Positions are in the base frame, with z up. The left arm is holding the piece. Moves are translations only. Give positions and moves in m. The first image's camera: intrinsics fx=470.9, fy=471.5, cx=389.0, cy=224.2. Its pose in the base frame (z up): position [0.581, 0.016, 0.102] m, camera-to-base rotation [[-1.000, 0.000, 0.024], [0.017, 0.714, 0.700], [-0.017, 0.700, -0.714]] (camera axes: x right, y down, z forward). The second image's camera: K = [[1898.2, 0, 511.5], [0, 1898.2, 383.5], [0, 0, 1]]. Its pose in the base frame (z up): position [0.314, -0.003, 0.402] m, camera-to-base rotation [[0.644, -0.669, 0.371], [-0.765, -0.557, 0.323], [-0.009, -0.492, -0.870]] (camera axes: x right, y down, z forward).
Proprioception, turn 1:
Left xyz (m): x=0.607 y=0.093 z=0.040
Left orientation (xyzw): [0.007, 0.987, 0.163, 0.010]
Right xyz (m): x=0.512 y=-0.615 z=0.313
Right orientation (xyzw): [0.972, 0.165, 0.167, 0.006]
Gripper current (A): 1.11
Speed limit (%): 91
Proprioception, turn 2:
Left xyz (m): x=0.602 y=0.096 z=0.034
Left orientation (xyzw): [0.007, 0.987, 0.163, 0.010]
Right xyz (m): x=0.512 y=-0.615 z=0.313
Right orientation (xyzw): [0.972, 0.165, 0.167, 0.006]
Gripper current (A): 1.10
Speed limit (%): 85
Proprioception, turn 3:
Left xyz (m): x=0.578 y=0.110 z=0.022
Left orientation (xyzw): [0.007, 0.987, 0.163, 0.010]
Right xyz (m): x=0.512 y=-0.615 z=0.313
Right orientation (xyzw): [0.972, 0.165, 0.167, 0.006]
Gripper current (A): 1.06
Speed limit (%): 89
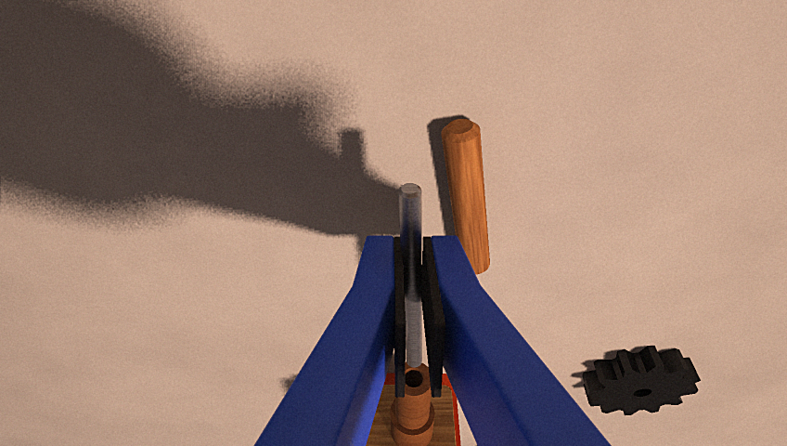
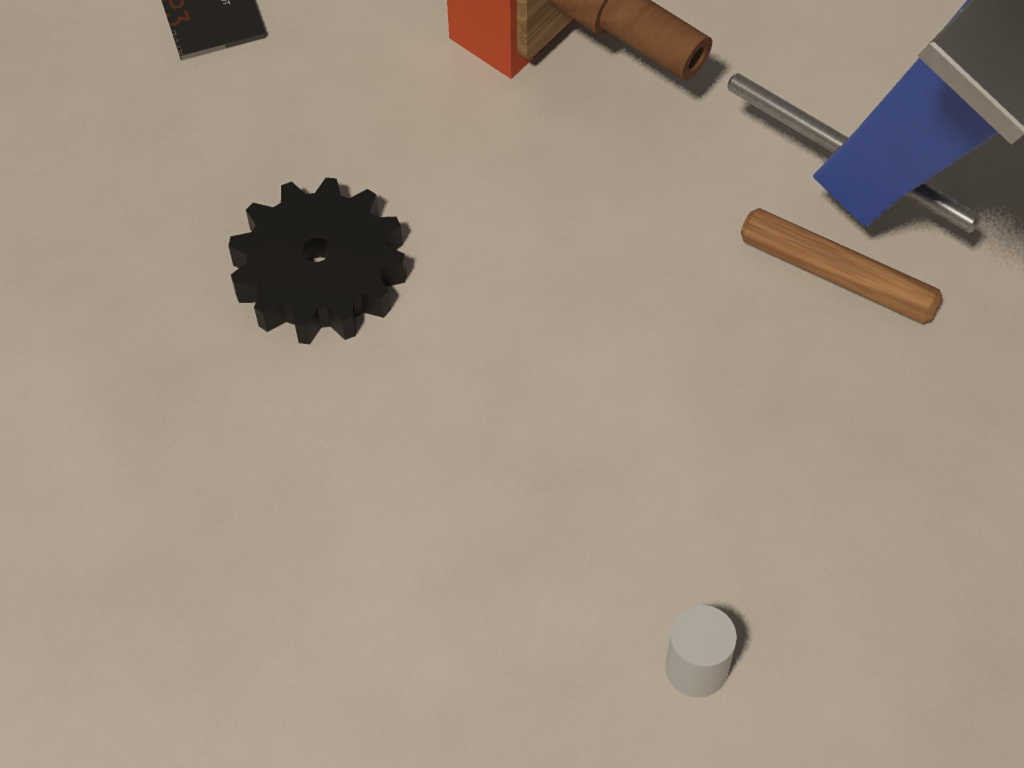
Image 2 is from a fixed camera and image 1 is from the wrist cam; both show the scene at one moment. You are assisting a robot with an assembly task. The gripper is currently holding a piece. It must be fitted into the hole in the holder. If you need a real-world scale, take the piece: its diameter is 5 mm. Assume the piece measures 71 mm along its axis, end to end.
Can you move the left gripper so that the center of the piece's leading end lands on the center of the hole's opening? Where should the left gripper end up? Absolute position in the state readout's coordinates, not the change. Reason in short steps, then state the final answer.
Now at x=0.578 y=0.110 z=0.022
Move by x=0.000 y=0.011 z=0.000
x: 0.578 + 0.000 = 0.578
y: 0.110 + 0.011 = 0.121
z: 0.022 + 0.000 = 0.022
=> x=0.578 y=0.121 z=0.022
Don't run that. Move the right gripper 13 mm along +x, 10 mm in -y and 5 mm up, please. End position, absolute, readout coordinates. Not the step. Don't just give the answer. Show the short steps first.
Now at x=0.512 y=-0.615 z=0.313
Move by x=0.013 y=-0.010 z=0.005
x: 0.512 + 0.013 = 0.525
y: -0.615 - 0.010 = -0.625
z: 0.313 + 0.005 = 0.318
=> x=0.525 y=-0.625 z=0.318
